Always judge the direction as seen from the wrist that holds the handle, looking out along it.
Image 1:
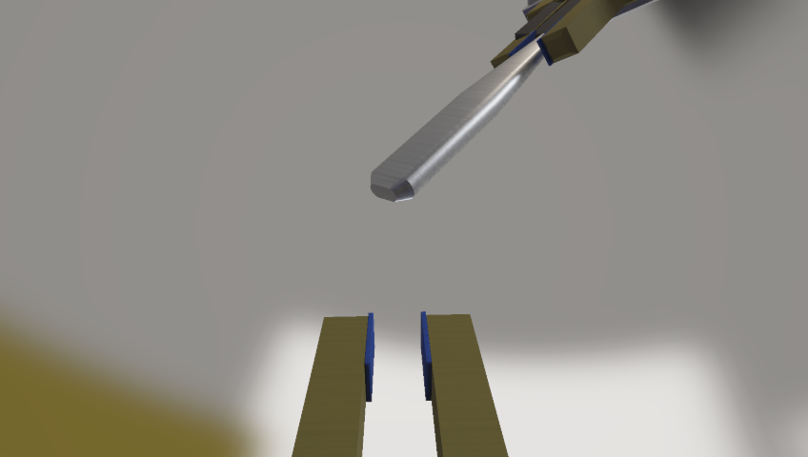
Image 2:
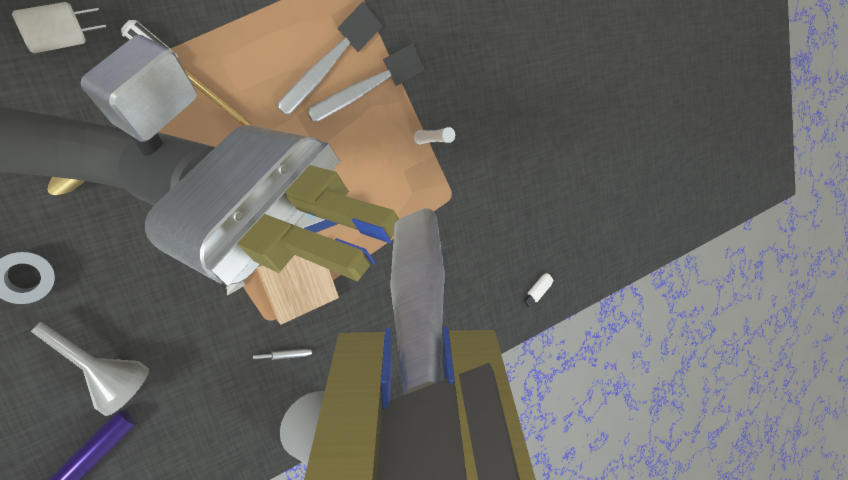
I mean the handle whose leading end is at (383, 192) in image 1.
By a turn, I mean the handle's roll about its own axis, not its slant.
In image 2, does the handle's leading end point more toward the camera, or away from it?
away
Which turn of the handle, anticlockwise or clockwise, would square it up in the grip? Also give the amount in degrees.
clockwise, 24°
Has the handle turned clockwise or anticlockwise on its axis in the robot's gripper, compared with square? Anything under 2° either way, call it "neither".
anticlockwise
